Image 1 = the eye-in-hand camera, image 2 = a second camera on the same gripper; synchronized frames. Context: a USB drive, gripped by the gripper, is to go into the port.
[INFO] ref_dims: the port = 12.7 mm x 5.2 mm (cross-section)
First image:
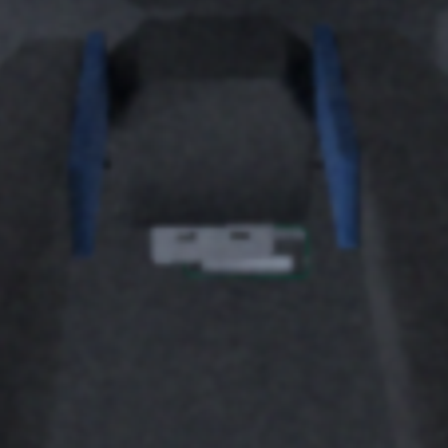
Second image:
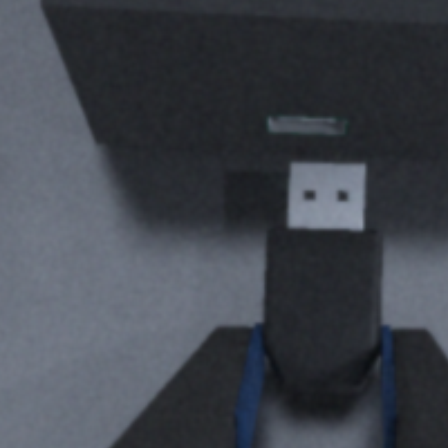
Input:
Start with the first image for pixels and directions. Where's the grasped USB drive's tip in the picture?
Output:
[212, 242]
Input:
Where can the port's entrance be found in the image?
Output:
[246, 252]
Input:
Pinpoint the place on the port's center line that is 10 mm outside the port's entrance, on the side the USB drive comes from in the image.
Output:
[247, 213]
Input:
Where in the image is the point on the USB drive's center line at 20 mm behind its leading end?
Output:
[211, 144]
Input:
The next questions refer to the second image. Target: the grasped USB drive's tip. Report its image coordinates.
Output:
[327, 168]
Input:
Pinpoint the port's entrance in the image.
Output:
[307, 125]
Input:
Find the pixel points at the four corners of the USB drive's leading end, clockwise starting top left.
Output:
[290, 161], [364, 163], [364, 174], [291, 172]
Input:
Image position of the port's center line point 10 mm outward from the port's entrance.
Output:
[305, 180]
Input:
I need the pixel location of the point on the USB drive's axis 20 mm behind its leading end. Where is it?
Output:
[324, 285]
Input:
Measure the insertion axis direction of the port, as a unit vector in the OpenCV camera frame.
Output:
[0.01, -0.97, 0.26]
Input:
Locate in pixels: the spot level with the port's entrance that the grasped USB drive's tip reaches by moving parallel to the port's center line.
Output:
[328, 117]
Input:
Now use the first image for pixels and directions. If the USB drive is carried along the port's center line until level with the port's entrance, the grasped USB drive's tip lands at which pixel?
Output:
[213, 277]
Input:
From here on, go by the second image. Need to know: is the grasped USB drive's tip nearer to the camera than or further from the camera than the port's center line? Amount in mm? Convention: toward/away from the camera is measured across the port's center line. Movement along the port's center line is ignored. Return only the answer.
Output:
2.9 mm nearer
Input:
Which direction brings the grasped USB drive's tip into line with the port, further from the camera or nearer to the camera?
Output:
Further
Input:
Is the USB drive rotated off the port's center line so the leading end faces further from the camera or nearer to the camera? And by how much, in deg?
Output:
3° nearer
